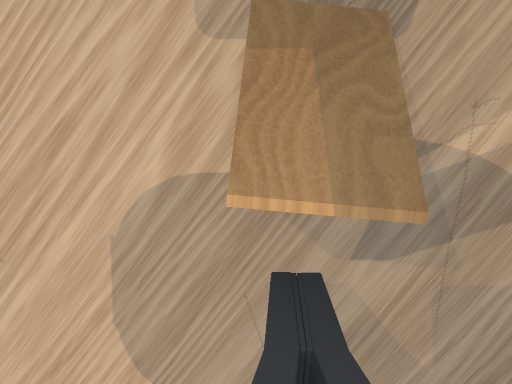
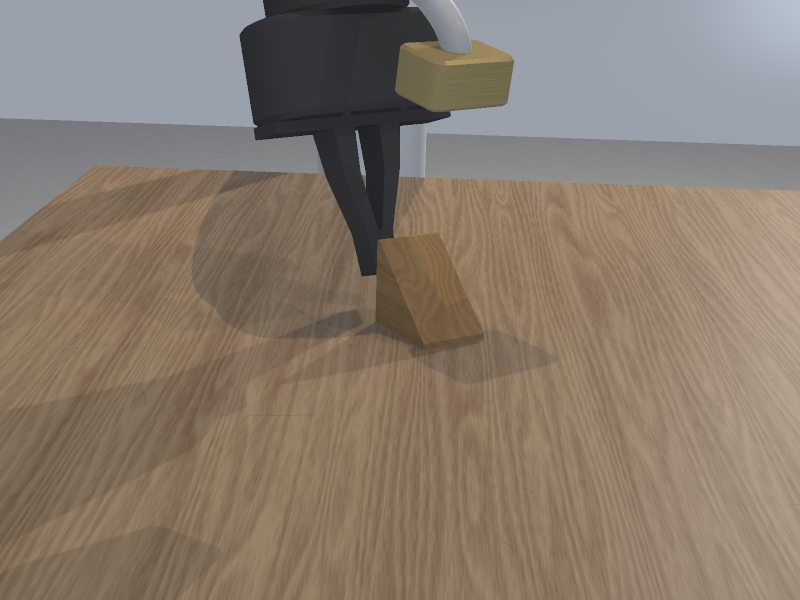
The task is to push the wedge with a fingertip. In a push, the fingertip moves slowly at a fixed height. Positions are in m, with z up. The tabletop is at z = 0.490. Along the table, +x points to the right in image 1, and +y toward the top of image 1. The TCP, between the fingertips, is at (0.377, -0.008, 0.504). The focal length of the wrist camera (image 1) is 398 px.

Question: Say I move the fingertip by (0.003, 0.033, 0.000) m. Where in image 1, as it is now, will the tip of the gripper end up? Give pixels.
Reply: (311, 160)

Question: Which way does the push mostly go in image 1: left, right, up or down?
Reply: up

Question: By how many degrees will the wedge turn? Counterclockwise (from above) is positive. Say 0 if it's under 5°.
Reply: 0
